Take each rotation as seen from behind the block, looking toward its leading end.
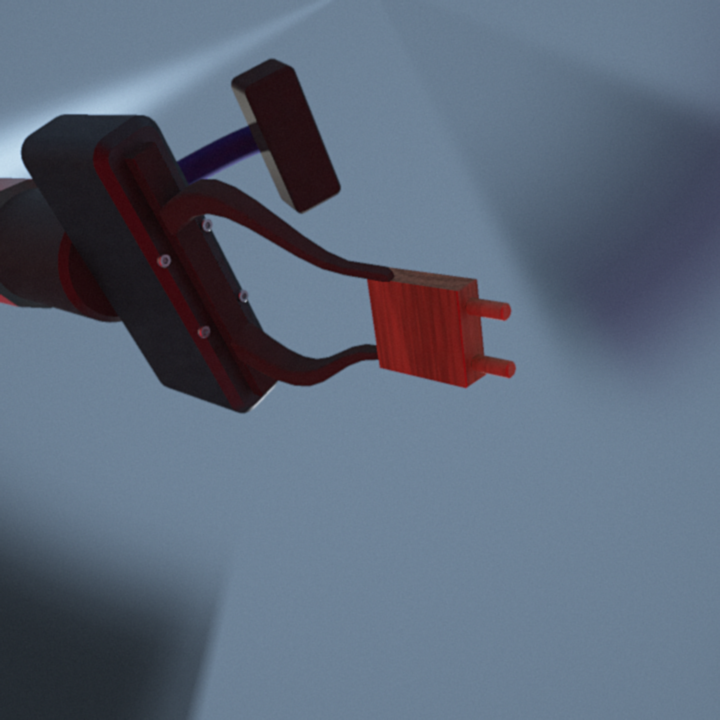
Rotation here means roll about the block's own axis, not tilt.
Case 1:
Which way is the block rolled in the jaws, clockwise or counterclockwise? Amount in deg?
Counterclockwise, 18°
